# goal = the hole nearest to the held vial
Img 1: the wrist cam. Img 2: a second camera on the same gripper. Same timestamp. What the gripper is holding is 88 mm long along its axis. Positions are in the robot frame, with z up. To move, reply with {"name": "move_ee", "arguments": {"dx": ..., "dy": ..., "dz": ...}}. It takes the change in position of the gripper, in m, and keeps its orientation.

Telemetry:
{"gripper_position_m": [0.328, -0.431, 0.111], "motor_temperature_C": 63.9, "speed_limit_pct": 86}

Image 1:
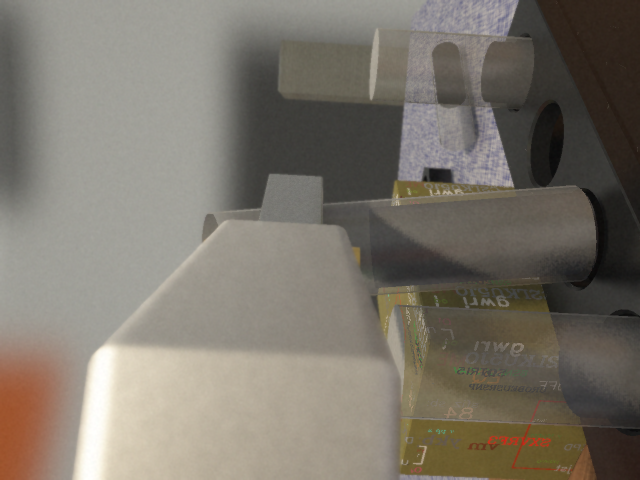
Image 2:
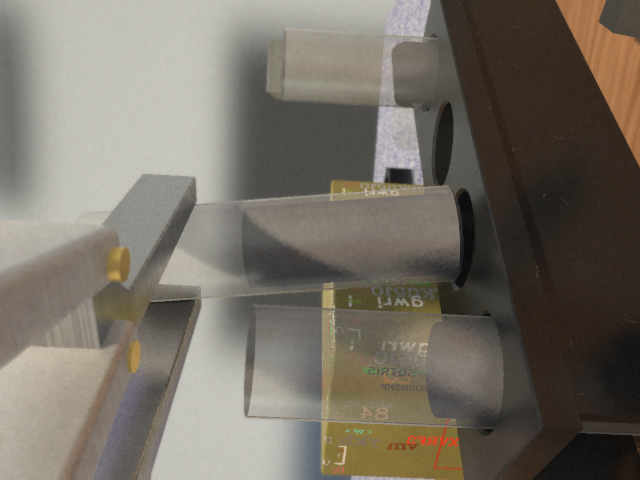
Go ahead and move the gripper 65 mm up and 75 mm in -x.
{"name": "move_ee", "arguments": {"dx": -0.075, "dy": 0.000, "dz": 0.065}}
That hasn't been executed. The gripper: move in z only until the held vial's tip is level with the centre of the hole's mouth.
{"name": "move_ee", "arguments": {"dx": 0.000, "dy": 0.000, "dz": -0.003}}
